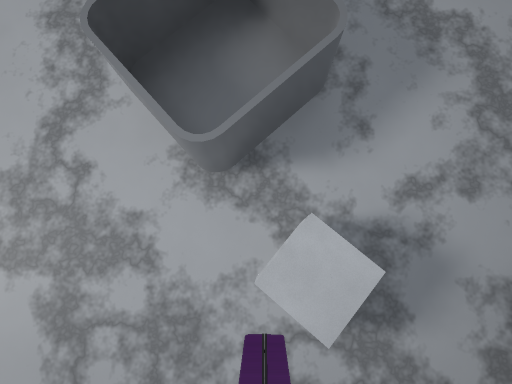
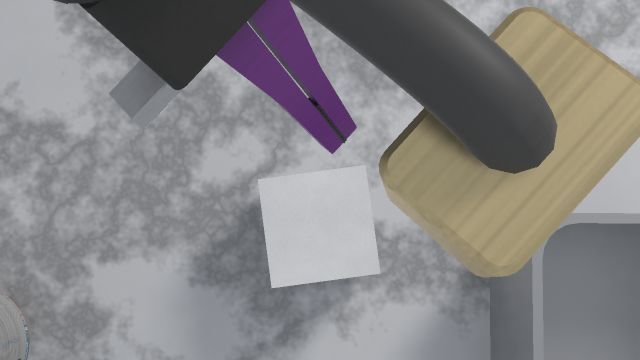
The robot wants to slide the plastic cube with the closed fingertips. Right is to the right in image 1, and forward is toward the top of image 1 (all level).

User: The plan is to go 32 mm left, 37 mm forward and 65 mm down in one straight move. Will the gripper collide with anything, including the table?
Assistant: No
